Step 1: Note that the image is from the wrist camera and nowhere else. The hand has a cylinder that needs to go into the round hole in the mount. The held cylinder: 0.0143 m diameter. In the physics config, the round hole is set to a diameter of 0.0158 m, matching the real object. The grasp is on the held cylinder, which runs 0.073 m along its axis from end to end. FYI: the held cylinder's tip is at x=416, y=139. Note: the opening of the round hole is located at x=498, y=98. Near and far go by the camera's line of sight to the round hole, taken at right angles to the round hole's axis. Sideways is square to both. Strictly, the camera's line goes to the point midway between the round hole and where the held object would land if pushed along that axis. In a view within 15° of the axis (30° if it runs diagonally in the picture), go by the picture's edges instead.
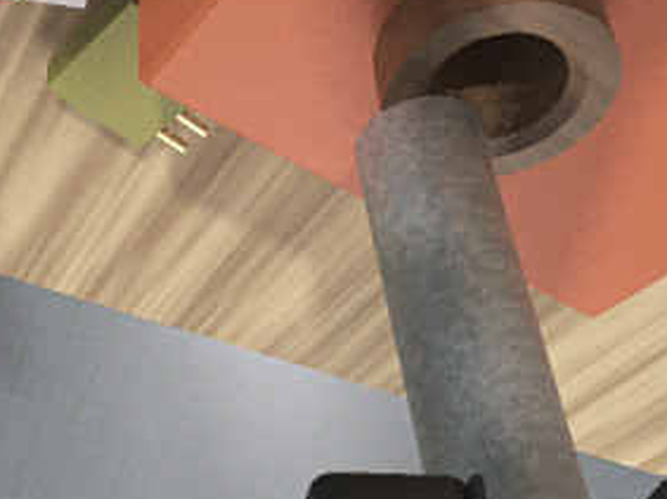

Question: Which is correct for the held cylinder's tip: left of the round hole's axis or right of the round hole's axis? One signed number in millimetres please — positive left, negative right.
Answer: +9.6

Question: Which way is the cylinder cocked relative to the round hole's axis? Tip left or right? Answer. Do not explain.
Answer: left

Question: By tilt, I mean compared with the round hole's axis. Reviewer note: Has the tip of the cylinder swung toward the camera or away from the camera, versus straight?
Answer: The tip has swung 7° toward the camera.

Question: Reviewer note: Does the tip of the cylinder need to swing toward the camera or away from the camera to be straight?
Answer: The tip needs to swing 7° away from the camera.

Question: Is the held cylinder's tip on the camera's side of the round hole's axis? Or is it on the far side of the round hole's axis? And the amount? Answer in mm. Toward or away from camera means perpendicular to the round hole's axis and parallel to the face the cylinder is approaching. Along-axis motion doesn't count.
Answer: far side, 0.5 mm

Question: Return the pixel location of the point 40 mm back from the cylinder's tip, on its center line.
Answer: x=493, y=445

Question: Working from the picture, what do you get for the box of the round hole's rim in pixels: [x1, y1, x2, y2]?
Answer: [427, 42, 572, 149]

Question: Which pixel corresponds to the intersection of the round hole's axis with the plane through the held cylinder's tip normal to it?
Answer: x=501, y=112

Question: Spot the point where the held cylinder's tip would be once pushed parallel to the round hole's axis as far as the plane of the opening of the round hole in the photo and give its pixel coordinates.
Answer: x=413, y=125

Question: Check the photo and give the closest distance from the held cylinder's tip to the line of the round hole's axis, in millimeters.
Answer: 9.6 mm
